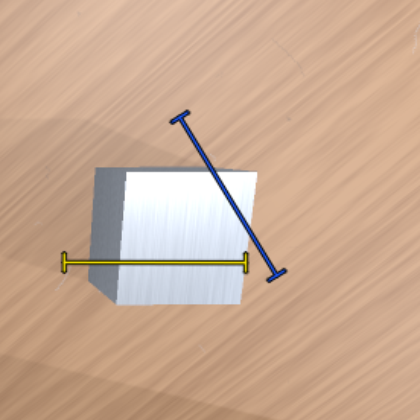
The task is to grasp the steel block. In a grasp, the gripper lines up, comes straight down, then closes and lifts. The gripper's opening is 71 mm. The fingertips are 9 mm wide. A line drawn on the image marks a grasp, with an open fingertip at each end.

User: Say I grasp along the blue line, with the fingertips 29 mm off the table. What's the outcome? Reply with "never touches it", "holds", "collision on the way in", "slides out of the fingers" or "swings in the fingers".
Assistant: slides out of the fingers
